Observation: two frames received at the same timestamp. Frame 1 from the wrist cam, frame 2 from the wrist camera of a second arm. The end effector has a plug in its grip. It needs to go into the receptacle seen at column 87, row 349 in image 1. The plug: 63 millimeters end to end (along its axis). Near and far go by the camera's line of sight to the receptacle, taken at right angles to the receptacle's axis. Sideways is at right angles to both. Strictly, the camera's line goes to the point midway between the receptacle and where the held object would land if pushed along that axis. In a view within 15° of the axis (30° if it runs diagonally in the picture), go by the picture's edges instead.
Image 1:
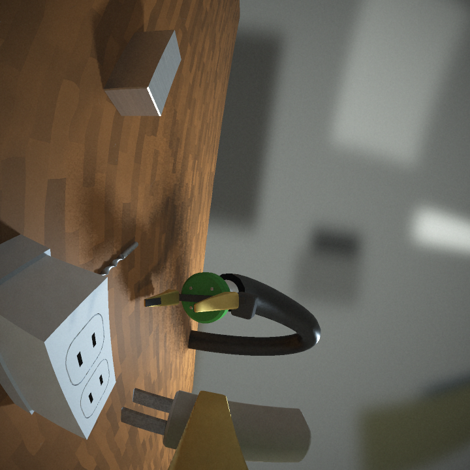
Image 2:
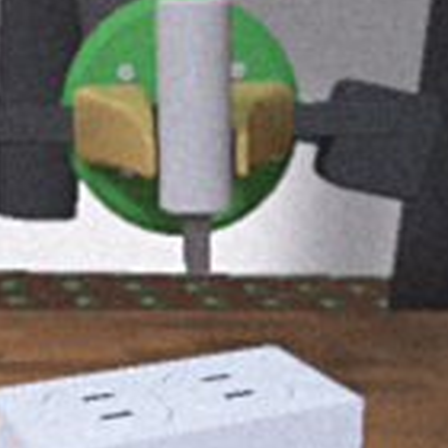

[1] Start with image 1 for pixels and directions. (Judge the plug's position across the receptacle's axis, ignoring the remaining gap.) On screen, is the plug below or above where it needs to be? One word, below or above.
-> below
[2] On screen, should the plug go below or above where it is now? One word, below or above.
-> above
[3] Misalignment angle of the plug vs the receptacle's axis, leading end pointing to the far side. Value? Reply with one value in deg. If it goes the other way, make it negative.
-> 0
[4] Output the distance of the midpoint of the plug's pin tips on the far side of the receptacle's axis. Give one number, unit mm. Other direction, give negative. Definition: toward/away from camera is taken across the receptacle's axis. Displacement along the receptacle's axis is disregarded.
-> -9
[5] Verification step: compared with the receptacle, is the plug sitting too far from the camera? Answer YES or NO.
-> NO
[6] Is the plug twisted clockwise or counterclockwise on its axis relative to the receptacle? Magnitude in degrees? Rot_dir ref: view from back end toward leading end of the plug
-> clockwise, 21°
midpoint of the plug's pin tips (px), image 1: [127, 403]
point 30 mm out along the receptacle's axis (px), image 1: [153, 374]
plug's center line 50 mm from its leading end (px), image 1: [266, 433]
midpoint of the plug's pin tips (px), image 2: [196, 269]
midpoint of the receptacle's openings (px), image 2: [227, 385]
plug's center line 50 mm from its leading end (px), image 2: [193, 56]
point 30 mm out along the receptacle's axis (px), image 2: [227, 264]
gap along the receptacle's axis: 25 mm
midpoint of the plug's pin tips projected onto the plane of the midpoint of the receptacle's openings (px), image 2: [198, 365]
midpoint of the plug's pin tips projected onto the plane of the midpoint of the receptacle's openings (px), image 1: [67, 378]
